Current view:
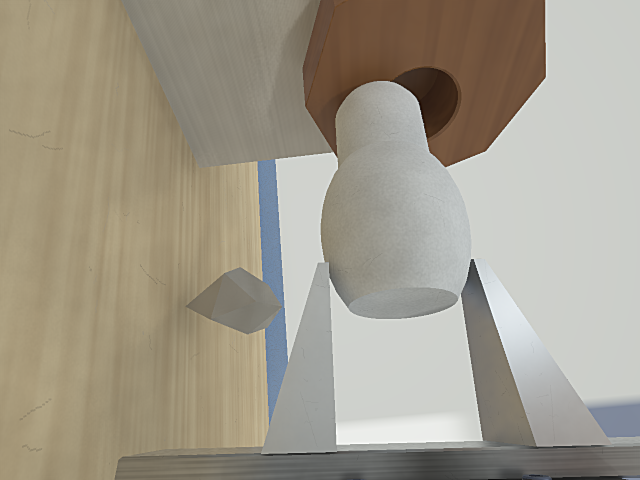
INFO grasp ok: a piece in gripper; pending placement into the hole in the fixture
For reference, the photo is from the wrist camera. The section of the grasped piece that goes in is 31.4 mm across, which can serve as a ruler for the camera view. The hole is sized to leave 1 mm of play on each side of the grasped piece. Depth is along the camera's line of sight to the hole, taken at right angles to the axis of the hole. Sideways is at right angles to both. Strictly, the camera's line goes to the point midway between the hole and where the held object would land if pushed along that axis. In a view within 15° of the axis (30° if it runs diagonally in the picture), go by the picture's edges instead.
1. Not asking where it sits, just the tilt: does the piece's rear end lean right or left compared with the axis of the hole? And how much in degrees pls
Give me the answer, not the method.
7° left
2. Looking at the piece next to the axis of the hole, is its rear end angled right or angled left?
Left
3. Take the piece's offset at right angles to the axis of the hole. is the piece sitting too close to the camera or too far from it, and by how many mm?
too close to the camera, 11 mm
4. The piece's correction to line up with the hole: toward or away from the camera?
Away
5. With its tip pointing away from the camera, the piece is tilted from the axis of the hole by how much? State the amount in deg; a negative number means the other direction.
-9
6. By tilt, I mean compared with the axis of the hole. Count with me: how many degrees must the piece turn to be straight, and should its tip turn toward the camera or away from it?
9 degrees, away from the camera.
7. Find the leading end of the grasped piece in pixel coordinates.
(375, 111)
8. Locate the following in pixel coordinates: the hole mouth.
(416, 110)
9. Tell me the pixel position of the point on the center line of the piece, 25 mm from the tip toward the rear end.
(382, 163)
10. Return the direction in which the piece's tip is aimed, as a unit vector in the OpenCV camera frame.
[-0.02, -0.89, 0.46]
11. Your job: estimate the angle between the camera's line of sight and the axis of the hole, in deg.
36
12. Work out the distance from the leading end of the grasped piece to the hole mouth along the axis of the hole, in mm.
5
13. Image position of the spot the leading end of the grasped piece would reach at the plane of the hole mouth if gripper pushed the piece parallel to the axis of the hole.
(373, 104)
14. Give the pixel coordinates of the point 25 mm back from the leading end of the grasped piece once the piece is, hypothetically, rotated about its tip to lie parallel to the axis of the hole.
(388, 152)
